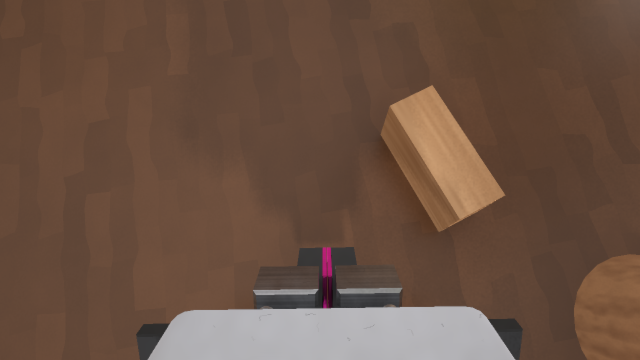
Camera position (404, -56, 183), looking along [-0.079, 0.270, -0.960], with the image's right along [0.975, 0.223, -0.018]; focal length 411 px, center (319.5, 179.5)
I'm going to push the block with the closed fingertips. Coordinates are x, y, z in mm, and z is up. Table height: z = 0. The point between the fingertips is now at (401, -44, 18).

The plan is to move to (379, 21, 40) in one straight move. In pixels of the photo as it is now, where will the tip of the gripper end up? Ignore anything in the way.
(308, 84)

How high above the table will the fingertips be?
40 mm

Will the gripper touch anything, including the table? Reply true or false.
false
